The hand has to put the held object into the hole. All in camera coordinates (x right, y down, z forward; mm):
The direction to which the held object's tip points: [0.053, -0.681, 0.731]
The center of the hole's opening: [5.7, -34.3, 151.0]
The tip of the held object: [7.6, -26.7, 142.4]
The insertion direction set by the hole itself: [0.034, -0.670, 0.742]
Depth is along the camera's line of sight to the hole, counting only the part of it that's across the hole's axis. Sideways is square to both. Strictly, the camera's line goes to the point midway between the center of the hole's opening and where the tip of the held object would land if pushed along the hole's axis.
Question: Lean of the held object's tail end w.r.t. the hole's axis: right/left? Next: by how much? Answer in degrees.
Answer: 1 degree left
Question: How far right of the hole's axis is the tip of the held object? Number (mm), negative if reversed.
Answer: 2.3
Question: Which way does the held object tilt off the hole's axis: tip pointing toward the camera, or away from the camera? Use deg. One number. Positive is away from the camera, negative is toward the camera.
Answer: -1
